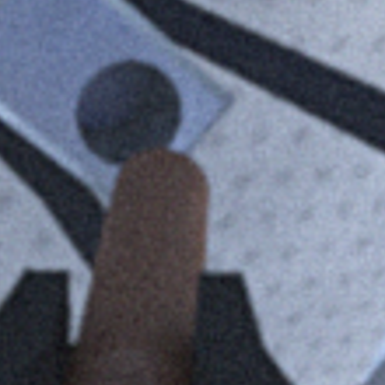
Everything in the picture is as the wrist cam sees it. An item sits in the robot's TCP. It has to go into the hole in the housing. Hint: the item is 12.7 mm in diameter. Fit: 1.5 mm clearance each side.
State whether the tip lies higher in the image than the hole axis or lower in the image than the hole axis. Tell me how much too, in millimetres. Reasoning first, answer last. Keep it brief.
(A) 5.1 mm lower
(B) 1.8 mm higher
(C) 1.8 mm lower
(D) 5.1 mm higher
Tip at x=162, y=189, hole at x=129, y=114
Gap along the axis ≈ 20.2 mm
Pushed straight in, it lands at x=128, y=148
Its miss has a component of 34.3 px toward the bottom of the picture
Scale that way ≈ 6.71 px/mm
Offset = 34.3 / 6.71 = 5.1 mm
=> A
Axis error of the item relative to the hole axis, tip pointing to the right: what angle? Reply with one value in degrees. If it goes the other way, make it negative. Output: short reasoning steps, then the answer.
Tip at x=162, y=189
50 mm back along its center line: x=134, y=366
If it were straight, that would be at x=283, y=338
The difference has a component of 144.4 px to the left
At about 9.78 px/mm, that's 144.4 / 9.78 = 14.8 mm
Its tail end leans asin(14.8 / 50) = 17° that way, so its tip points to the right
=> +17
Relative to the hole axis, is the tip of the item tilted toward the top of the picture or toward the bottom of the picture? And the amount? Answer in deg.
Up, 2°
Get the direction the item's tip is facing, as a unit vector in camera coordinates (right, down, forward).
[-0.01, -0.43, 0.90]
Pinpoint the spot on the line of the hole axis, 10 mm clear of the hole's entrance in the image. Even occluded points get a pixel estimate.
x=145, y=132
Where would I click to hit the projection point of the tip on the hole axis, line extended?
x=163, y=152
